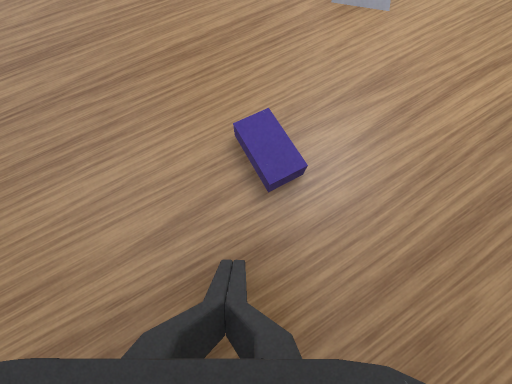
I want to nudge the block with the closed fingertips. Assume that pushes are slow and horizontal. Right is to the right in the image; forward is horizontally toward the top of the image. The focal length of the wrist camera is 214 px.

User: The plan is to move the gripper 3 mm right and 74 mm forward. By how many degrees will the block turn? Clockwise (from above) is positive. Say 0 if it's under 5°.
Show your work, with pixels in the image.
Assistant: The push goes from (233, 274) to (241, 139).
In the image, it goes mostly up.
The center of mass is at (268, 149).
The push's line passes left of the center of mass.
Pushing up, left of the center of mass, turns it clockwise.
Answer: 18

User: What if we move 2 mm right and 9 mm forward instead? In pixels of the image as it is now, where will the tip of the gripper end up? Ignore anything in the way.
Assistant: (238, 253)

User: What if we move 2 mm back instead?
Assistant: (232, 278)

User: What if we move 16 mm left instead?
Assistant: (199, 274)

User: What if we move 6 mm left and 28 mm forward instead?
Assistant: (222, 215)
